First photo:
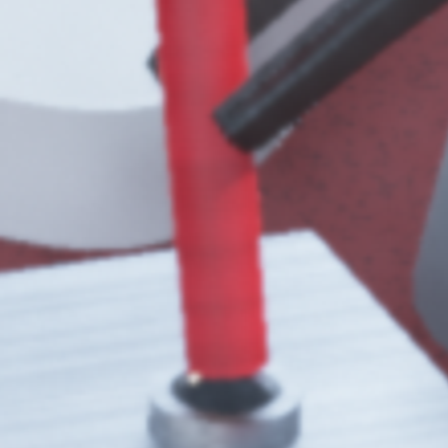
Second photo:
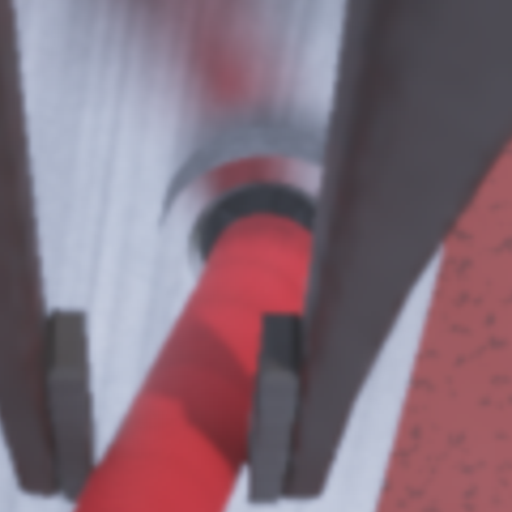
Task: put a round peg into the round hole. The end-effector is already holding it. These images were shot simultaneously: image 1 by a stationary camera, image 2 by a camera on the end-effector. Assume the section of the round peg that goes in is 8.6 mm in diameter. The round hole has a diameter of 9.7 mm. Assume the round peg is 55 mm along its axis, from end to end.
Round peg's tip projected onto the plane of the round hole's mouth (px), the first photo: (227, 390)
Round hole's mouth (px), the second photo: (264, 250)
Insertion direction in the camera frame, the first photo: [0.00, 0.78, 0.62]
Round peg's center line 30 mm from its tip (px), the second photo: (155, 499)
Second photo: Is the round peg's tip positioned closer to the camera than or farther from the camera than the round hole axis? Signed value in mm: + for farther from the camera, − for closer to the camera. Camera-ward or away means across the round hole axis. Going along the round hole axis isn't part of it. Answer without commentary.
0.0
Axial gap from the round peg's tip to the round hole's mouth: 2.6 mm
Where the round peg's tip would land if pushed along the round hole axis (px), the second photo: (269, 251)
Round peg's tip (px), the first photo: (228, 367)
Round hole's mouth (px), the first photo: (225, 388)
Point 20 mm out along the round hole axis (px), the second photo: (266, 400)
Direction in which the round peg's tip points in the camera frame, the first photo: [0.10, 0.90, 0.43]
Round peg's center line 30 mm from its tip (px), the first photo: (202, 59)
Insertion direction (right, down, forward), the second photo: [0.05, -0.63, 0.77]
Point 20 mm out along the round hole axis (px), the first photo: (231, 200)
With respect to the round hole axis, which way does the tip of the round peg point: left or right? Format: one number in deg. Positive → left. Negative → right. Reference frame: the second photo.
-14
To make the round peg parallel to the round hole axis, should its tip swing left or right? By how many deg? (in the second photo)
Left, 14°
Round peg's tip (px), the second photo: (269, 268)
